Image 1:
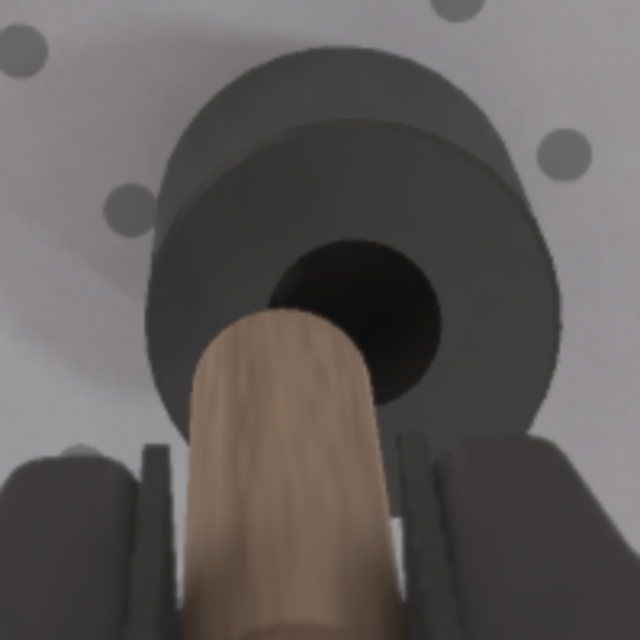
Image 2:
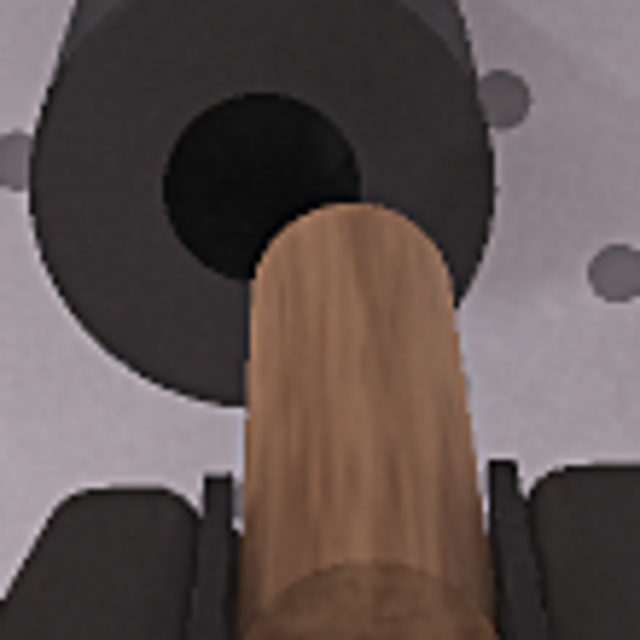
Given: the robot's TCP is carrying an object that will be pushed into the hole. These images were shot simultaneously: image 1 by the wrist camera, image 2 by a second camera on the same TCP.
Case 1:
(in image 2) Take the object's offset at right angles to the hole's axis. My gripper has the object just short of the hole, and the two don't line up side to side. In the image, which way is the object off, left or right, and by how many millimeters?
Right, 4 mm
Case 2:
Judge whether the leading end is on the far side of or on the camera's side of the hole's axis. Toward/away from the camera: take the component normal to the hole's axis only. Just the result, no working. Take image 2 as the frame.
far side
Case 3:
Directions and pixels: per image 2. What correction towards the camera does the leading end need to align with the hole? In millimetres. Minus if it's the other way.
1
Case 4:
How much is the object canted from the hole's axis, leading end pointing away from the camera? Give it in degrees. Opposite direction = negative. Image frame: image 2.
0.0
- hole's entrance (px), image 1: (353,325)
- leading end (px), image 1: (281,396)
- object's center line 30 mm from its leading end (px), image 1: (292,623)
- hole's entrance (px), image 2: (262,189)
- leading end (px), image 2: (352,299)
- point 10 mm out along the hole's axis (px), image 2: (259,248)
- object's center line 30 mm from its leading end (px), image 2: (364,558)
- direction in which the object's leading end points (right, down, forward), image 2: [-0.01, -0.22, 0.97]
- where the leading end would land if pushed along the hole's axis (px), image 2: (347,204)
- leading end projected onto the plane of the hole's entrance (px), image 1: (277,312)
